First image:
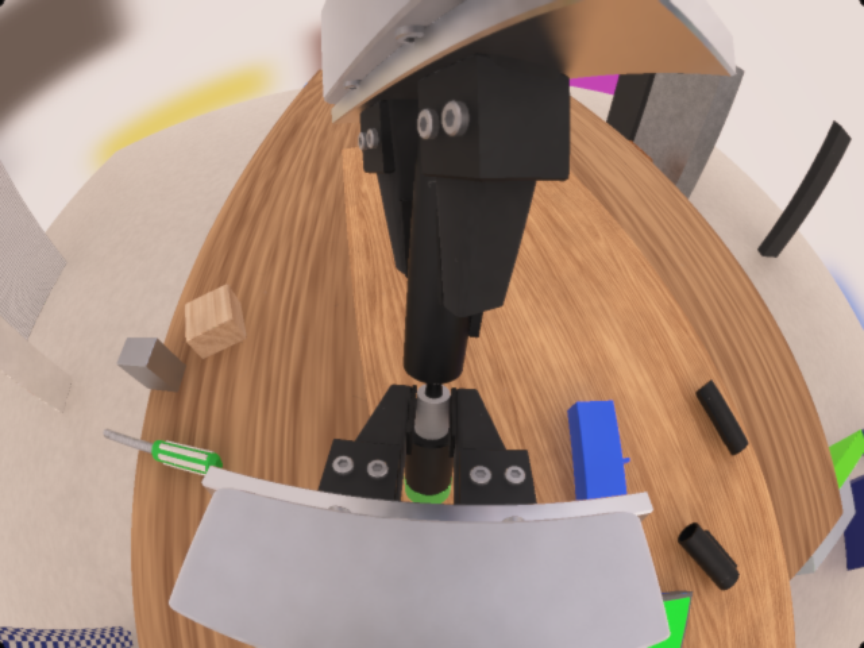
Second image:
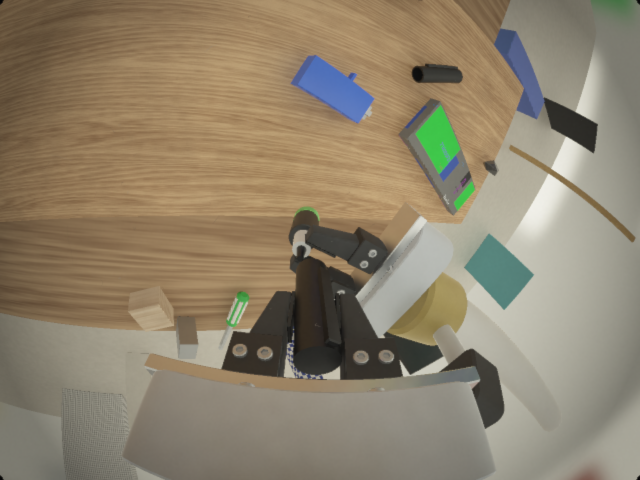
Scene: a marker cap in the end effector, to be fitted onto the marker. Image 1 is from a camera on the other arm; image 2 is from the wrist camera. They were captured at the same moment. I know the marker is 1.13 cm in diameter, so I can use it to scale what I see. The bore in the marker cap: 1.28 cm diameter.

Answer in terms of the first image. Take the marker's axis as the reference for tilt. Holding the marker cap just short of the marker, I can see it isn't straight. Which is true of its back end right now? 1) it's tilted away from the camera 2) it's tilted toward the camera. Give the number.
2
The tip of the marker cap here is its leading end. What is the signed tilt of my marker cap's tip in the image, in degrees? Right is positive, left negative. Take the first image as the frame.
-2°
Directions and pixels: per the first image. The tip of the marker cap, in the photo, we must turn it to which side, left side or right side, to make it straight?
right
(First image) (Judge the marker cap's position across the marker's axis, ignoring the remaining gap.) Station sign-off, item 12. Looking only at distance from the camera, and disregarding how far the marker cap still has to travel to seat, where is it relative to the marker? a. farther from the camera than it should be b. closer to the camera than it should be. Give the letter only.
b
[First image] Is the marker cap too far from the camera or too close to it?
Too close to the camera, by 7.7 mm.
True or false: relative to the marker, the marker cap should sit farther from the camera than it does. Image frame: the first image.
True
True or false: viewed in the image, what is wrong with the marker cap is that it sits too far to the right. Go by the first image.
False
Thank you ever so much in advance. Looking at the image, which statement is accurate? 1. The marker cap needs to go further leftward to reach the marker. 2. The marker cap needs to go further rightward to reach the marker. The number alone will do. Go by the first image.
2
